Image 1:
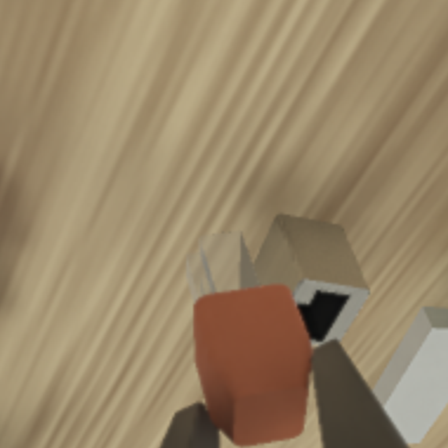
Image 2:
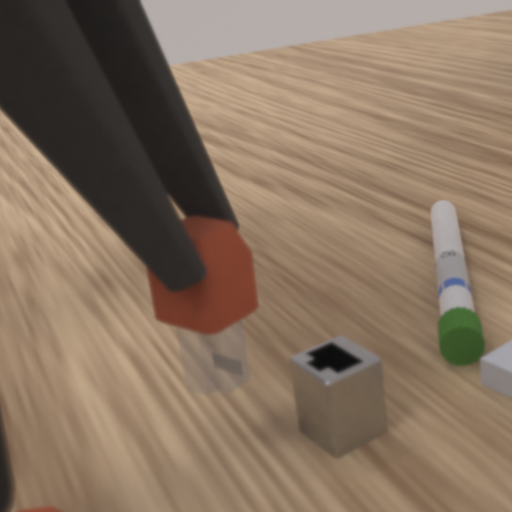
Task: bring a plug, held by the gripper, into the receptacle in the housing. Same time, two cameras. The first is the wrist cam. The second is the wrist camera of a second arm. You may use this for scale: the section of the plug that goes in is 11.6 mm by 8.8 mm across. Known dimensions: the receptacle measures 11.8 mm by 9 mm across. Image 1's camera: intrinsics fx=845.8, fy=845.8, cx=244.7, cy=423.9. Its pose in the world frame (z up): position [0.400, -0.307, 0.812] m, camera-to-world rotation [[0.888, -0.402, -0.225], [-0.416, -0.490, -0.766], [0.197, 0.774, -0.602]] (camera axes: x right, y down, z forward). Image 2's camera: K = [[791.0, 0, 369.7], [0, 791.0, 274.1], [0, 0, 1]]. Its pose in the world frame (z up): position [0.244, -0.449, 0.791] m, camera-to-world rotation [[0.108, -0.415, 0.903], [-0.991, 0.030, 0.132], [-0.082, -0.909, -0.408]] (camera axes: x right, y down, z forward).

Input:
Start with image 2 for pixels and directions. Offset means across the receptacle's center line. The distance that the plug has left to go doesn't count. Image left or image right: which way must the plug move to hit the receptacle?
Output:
Image right
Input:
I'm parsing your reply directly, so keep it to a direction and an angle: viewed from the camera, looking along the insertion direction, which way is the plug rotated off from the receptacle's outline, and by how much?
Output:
counterclockwise 19.9°
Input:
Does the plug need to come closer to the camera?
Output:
No.
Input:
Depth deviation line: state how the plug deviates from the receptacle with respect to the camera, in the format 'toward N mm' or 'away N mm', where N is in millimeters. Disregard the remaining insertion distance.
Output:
toward 2.3 mm
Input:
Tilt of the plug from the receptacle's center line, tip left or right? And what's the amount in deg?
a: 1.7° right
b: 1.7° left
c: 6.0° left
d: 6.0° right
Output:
b
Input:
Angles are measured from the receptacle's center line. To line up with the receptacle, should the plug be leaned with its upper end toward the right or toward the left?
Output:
Its upper end should be leaned toward the left.
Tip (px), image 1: (219, 260)
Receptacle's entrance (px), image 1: (319, 316)
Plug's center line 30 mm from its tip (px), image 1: (265, 402)
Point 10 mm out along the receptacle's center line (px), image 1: (334, 357)
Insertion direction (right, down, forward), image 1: [-0.20, -0.77, 0.60]
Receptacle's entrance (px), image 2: (334, 357)
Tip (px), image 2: (217, 381)
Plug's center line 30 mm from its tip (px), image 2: (196, 242)
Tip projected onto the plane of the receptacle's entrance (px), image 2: (218, 382)
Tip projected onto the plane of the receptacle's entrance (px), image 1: (219, 259)
